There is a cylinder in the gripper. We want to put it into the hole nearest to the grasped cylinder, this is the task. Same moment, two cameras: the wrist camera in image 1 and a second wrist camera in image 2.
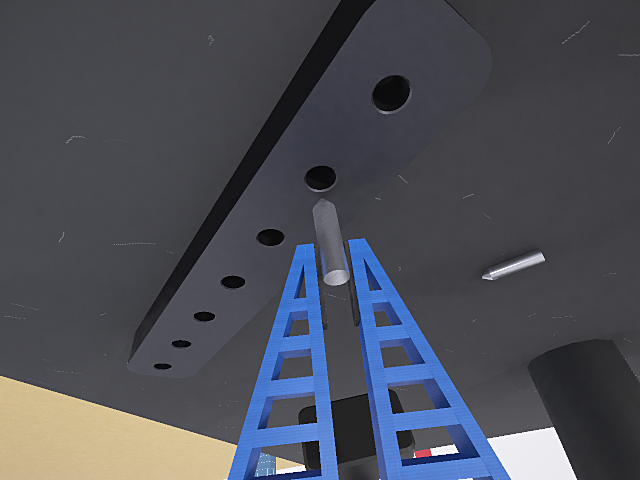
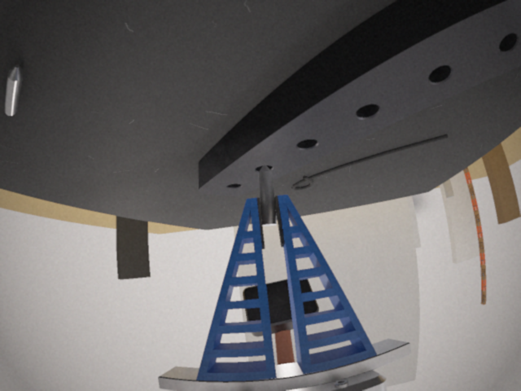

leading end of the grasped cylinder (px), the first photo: (322, 200)
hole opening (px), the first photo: (320, 179)
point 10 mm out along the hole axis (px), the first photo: (324, 202)
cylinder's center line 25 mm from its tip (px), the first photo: (334, 264)
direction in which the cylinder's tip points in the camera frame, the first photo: [-0.13, -0.76, 0.64]
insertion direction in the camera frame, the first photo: [-0.09, -0.76, 0.64]
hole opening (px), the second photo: (263, 169)
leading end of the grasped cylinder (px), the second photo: (264, 165)
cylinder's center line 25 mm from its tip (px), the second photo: (268, 216)
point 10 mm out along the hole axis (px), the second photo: (266, 187)
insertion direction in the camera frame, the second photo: [-0.10, -0.96, 0.25]
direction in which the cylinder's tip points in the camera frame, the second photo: [-0.07, -0.97, 0.25]
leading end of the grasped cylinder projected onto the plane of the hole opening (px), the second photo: (264, 163)
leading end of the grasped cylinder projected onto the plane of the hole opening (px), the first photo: (321, 197)

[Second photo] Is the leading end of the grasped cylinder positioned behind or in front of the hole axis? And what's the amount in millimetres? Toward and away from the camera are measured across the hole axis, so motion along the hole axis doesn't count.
in front, 8 mm

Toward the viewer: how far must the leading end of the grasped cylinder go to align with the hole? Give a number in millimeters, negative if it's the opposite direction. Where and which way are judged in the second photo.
-8

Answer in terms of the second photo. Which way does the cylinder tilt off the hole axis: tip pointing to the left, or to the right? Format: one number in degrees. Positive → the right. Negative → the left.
2
